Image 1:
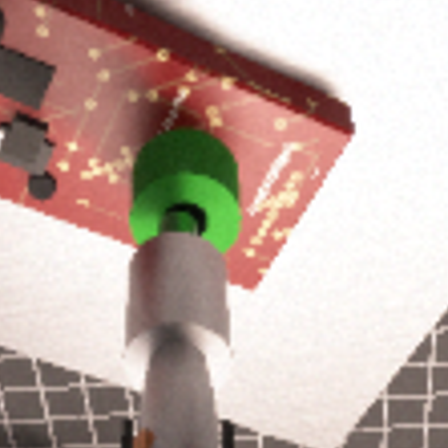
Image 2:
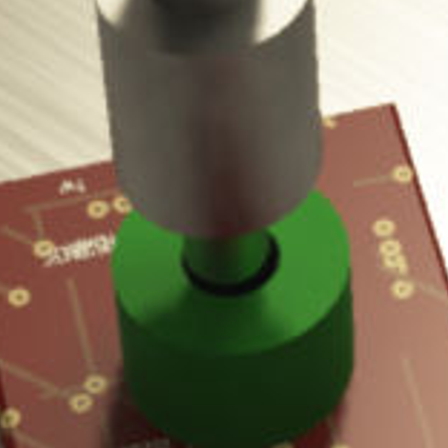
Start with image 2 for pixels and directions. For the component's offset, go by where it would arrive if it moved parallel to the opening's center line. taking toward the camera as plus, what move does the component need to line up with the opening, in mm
-2 mm
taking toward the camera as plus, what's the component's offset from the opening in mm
+2 mm
